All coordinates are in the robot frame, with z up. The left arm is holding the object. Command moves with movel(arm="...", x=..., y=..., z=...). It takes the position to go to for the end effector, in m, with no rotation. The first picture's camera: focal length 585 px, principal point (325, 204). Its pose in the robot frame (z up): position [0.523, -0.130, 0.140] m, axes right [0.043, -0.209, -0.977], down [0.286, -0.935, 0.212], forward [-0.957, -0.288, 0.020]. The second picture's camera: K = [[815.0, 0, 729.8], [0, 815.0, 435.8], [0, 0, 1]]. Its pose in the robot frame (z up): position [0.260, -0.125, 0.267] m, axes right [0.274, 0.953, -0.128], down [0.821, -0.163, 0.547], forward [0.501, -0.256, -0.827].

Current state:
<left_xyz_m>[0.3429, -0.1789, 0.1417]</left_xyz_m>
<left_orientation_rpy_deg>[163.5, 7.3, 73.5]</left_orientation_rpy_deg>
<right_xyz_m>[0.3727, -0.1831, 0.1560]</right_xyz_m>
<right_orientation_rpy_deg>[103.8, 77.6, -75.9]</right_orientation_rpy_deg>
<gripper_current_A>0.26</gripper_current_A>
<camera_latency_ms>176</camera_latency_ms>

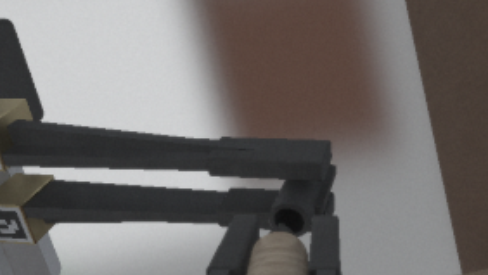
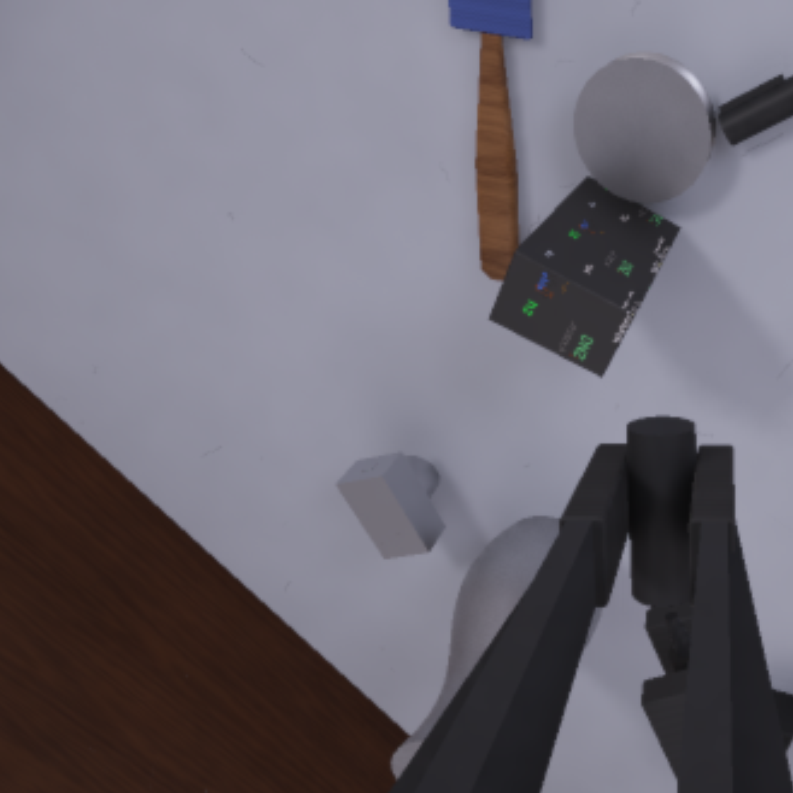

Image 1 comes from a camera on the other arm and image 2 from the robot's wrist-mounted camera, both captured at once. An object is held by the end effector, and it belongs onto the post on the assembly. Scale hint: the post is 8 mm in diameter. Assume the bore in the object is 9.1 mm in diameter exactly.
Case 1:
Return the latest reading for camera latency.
176 ms
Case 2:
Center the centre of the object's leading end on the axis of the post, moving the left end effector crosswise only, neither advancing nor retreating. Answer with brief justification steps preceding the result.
Now at [0.3429, -0.1789, 0.1417]
Move by [0.0000, 0.0002, 0.0019]
x: 0.3429 + 0.0000 = 0.3429
y: -0.1789 + 0.0002 = -0.1787
z: 0.1417 + 0.0019 = 0.1436
Final answer: movel(arm="left", x=0.3429, y=-0.1787, z=0.1436)
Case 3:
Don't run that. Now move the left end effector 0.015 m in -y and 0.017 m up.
movel(arm="left", x=0.3429, y=-0.1939, z=0.1587)
